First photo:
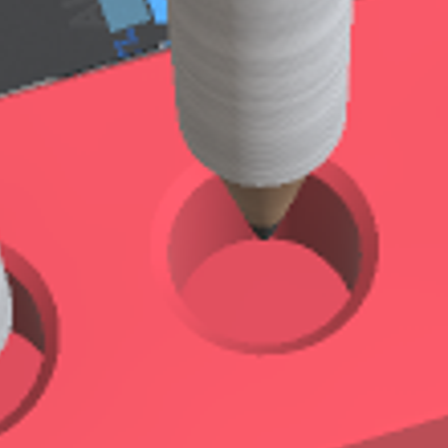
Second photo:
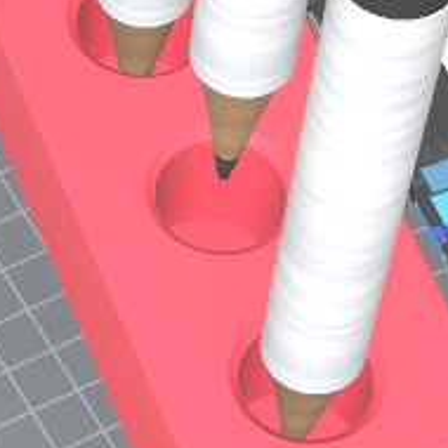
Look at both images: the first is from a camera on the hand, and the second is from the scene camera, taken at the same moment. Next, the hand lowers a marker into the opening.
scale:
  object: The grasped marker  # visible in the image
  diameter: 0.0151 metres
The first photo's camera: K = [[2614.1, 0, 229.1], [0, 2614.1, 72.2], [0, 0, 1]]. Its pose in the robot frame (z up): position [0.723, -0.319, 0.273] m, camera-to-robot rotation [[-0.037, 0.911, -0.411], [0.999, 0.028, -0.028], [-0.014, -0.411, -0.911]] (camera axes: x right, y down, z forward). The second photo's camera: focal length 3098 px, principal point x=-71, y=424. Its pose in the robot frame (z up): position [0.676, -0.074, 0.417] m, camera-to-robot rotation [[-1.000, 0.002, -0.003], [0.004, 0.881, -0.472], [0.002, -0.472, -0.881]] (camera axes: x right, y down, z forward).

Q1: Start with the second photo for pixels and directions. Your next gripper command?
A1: It's lined up and straight, so guide it straight in.
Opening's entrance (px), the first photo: x=264, y=245
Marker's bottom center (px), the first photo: x=264, y=234
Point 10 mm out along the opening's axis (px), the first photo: x=264, y=209
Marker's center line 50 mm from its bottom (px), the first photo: x=259, y=17
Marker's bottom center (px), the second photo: x=223, y=176
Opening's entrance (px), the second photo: x=221, y=189
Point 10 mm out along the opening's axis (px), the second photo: x=227, y=152
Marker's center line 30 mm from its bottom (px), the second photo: x=242, y=59
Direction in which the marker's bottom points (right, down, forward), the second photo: [0.00, 0.48, 0.88]
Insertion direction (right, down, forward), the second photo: [0.00, 0.47, 0.88]
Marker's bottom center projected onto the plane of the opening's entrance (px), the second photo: x=221, y=189
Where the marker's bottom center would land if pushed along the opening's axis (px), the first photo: x=264, y=246
